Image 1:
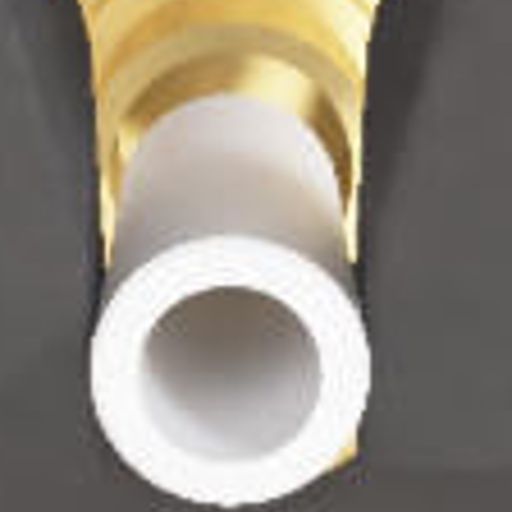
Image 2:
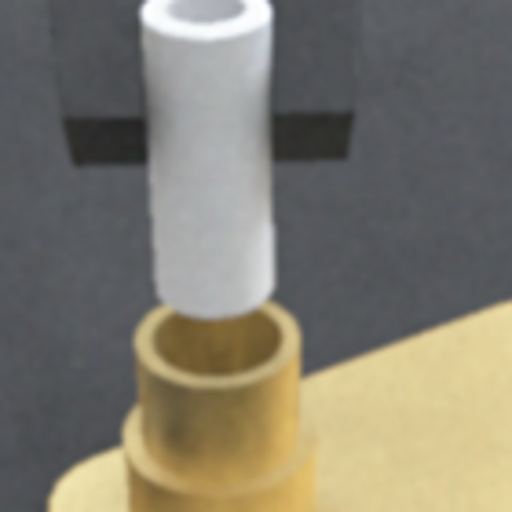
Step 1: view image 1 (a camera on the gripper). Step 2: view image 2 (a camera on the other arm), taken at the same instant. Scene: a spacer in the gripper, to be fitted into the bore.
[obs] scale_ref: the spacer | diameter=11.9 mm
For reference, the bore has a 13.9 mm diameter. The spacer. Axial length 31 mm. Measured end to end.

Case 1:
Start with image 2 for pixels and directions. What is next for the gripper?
It's lined up and straight, so guide it straight in.
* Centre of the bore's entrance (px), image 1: (231, 174)
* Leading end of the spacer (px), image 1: (229, 203)
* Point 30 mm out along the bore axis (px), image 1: (232, 325)
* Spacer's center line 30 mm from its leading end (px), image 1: (229, 371)
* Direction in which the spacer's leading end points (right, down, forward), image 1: [-0.01, -0.31, 0.95]
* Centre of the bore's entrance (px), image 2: (217, 337)
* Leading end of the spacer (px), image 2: (214, 285)
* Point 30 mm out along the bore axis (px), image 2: (209, 78)
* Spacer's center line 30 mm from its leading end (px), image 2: (205, 13)
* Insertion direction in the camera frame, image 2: [0.02, 0.85, 0.53]
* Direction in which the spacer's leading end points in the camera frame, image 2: [0.02, 0.85, 0.53]
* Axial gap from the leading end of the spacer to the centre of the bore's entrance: 0.67 cm
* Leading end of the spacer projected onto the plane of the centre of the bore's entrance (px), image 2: (215, 338)
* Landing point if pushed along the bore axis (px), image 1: (229, 175)
